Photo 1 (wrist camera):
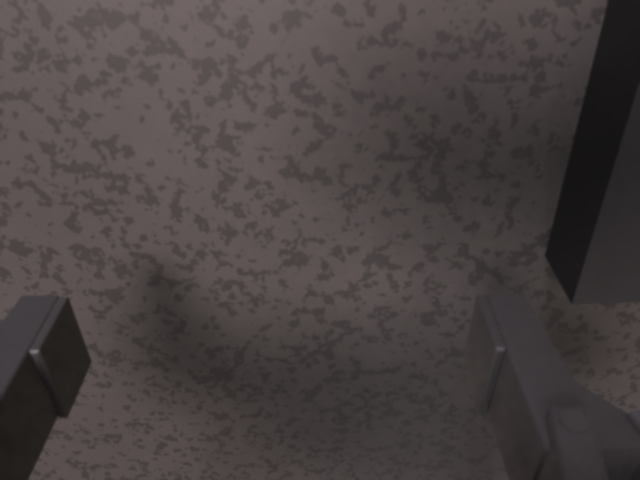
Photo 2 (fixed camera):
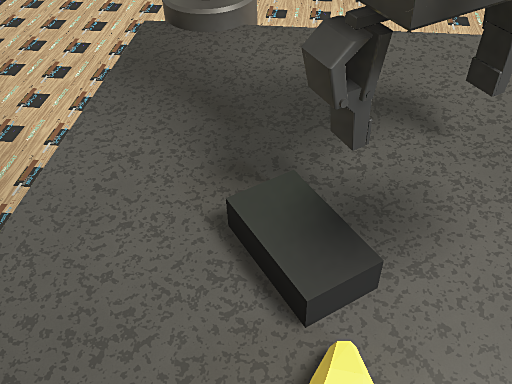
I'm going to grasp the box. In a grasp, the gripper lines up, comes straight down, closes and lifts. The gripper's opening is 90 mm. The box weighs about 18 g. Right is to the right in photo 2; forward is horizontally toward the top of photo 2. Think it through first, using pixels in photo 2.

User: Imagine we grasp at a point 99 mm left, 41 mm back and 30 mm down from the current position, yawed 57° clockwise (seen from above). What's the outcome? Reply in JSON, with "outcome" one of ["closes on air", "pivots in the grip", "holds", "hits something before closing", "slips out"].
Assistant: Open fingertips: [185, 176] and [324, 227]
Their height above the table: 11 mm
Way in: a finger hits the box at [330, 207].
Answer: {"outcome": "hits something before closing"}
